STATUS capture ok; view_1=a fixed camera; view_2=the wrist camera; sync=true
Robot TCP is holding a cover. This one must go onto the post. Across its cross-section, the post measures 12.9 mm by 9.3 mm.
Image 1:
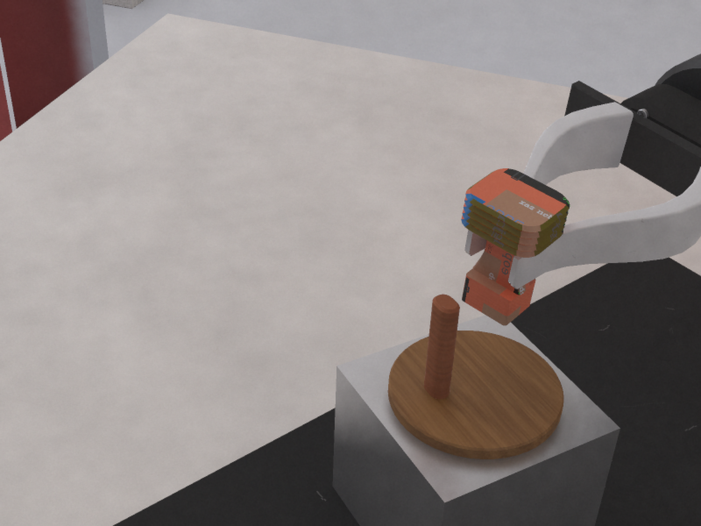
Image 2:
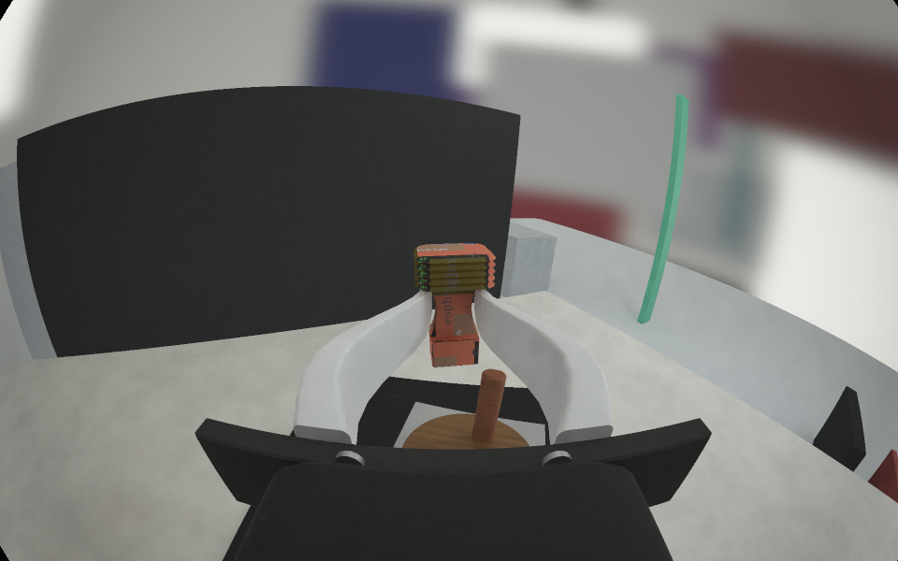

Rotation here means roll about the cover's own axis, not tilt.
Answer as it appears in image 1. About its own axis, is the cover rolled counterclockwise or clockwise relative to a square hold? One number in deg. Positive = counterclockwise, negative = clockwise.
8
